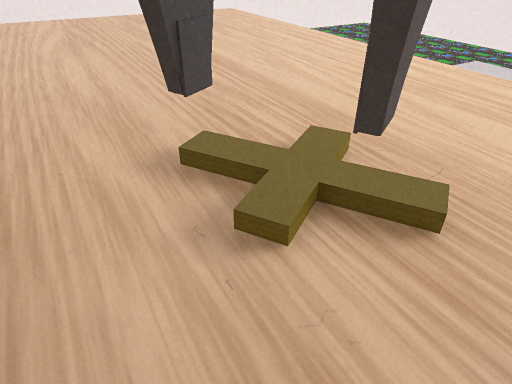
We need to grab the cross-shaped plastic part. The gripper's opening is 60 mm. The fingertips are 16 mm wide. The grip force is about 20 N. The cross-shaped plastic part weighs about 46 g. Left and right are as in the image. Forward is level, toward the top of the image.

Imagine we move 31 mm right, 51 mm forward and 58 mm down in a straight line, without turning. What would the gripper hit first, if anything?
The cross-shaped plastic part
